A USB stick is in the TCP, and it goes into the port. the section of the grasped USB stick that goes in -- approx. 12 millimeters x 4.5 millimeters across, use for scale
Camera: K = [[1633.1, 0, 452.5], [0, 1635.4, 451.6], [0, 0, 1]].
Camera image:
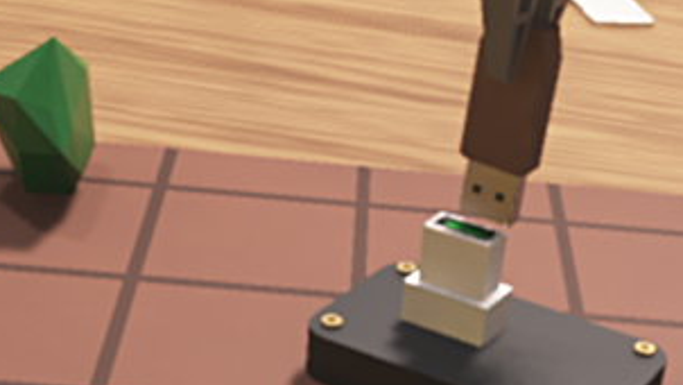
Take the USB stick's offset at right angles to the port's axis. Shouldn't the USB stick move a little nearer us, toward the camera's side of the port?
Yes

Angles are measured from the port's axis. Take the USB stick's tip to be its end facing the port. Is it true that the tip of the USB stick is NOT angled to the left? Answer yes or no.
no

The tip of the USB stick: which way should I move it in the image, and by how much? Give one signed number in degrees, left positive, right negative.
-3°

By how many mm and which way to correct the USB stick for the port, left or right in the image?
4.3 mm left
